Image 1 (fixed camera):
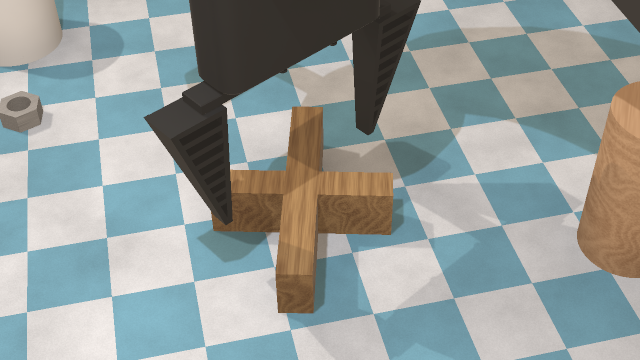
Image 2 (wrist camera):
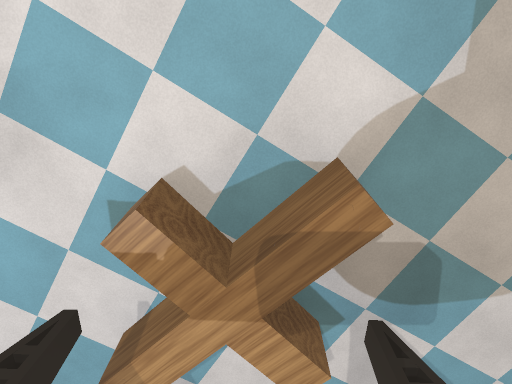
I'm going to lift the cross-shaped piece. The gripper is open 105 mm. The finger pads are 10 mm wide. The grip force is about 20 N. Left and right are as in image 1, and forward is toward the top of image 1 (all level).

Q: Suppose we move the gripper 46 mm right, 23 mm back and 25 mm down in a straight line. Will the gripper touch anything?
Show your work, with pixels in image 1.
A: Path of the gripper's tip: (297, 171) to (376, 229)
Height above the table: 40 mm to 15 mm
After 31 mm, a finger hits the cross-shaped piece at (278, 246).
Answer: Yes.
